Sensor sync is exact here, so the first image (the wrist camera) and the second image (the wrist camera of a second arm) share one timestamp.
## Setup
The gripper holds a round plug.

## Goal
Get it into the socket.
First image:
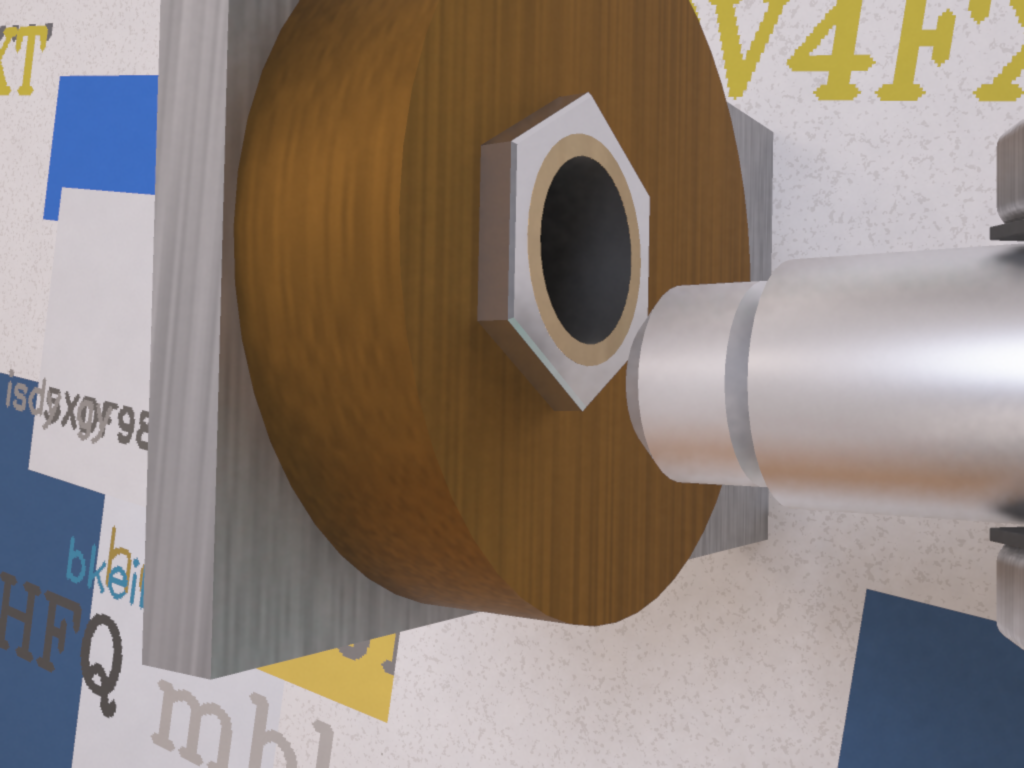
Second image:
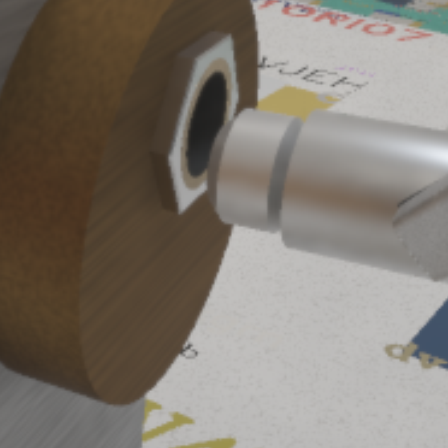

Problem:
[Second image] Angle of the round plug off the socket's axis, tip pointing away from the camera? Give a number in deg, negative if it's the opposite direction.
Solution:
1

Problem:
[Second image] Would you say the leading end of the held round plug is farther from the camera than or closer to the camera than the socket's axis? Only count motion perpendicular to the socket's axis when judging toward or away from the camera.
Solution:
closer

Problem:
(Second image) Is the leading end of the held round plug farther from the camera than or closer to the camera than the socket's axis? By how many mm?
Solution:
closer, 12.3 mm

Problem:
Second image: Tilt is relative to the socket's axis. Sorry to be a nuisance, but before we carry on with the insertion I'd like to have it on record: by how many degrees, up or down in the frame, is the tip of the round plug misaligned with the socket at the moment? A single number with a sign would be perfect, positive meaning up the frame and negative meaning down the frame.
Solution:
-2°
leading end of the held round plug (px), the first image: (659, 384)
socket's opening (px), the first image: (588, 250)
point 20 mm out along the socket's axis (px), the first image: (779, 236)
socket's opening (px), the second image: (207, 124)
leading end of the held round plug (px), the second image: (221, 162)
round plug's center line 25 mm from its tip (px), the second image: (372, 192)
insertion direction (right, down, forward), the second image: [-0.89, -0.26, 0.37]
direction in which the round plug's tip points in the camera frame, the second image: [-0.89, -0.23, 0.39]
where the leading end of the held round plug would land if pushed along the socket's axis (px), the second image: (176, 152)
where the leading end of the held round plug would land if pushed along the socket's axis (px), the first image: (588, 383)
